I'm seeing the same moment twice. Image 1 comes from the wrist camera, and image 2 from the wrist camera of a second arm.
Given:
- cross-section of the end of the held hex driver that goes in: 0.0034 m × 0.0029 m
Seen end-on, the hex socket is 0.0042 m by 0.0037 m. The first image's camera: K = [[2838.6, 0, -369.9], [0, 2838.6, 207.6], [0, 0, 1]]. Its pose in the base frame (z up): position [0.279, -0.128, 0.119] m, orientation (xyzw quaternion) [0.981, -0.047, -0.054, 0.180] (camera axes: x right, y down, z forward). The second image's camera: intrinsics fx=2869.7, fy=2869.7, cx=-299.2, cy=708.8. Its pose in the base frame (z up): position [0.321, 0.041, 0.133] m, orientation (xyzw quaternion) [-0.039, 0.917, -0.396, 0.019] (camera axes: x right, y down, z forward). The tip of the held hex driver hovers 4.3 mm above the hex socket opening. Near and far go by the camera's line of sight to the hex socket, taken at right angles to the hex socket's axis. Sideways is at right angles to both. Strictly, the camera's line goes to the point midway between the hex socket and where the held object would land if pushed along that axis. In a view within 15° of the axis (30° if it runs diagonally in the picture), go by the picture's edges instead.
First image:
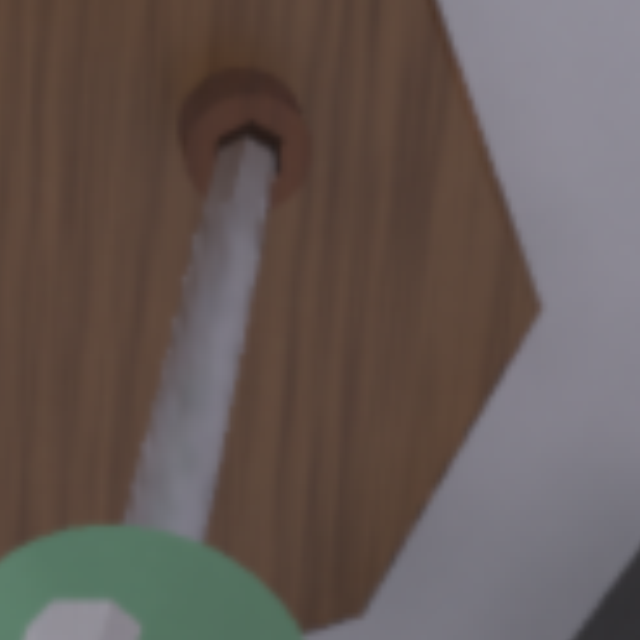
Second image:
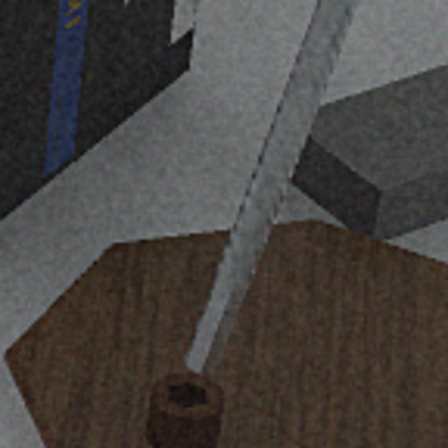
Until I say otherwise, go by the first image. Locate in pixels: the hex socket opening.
(248, 154)

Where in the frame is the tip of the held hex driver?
(245, 164)

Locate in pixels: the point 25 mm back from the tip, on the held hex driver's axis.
(204, 351)

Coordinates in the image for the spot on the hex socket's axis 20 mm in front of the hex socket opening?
(293, 289)

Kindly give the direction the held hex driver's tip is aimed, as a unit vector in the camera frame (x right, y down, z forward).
[0.27, -0.37, 0.89]

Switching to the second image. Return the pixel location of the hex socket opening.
(187, 395)

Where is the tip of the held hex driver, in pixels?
(199, 366)

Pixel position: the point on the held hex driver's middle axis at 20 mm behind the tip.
(265, 192)

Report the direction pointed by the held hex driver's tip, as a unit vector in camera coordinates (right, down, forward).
[-0.18, 0.71, 0.68]

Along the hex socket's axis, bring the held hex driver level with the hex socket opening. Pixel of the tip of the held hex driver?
(194, 401)

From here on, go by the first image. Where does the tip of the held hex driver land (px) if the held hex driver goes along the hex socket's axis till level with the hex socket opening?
(237, 138)

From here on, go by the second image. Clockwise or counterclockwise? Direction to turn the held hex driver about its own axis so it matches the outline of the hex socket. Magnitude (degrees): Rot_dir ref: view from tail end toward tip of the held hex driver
2° clockwise

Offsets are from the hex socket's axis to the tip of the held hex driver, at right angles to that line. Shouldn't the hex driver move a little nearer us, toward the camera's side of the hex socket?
No

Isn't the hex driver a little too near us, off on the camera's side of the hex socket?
Yes

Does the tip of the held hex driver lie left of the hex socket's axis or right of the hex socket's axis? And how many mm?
0.7 mm right

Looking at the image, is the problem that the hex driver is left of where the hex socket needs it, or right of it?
It's right of it.

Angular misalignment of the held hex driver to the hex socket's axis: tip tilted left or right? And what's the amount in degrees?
11° left
